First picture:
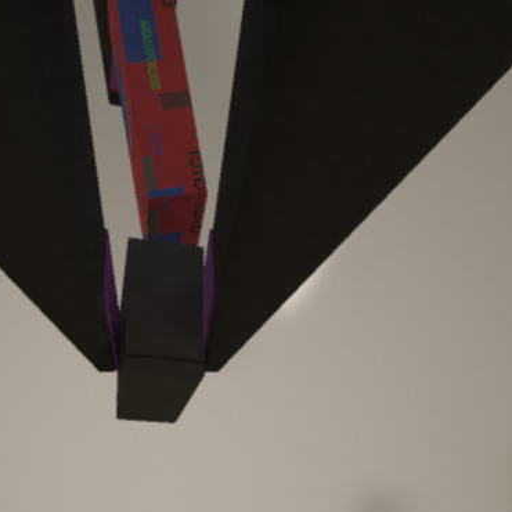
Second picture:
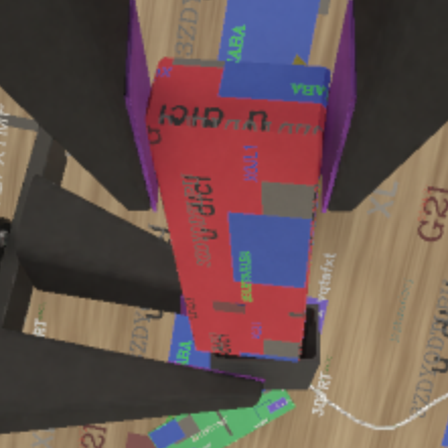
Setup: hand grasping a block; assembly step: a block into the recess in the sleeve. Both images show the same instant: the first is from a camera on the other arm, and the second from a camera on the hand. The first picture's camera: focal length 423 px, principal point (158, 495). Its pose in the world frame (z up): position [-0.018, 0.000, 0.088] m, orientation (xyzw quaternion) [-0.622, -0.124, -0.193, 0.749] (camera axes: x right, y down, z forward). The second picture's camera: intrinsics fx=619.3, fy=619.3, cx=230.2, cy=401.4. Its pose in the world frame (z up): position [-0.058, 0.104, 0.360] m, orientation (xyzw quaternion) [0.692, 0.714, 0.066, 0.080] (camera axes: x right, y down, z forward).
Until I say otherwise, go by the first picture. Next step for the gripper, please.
Tilt the block's back end 9.6 deg right and 4.5 deg away from the camera, pivoting on its tip. Turn it 7.8 deg counterclockwise, as seen from its back end. Shift the block 5 mm left and 4 mm away from the camera. Then guide it straight in.

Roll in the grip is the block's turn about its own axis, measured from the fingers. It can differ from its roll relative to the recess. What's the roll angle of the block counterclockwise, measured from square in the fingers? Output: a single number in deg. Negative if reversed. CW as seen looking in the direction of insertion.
-8.0

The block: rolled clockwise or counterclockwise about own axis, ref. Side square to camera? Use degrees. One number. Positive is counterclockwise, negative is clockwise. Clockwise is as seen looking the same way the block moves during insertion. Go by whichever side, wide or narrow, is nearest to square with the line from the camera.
10.2
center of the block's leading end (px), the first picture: (174, 239)
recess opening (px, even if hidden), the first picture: (156, 284)
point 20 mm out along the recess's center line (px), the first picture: (157, 223)
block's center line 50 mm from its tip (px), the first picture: (148, 81)
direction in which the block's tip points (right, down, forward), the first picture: [0.15, 0.99, -0.08]
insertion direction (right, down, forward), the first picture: [-0.01, 0.99, -0.16]
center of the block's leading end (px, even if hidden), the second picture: (250, 334)
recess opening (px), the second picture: (264, 332)
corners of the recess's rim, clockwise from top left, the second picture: (214, 306), (315, 307), (316, 359), (213, 358)
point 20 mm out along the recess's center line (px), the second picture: (268, 308)
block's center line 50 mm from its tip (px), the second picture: (244, 221)
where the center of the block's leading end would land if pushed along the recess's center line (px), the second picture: (249, 346)
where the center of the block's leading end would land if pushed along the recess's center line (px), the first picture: (174, 275)

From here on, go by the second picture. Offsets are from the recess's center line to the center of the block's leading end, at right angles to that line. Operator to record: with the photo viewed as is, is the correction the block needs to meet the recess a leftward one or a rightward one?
Rightward

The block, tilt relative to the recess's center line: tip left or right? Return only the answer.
right
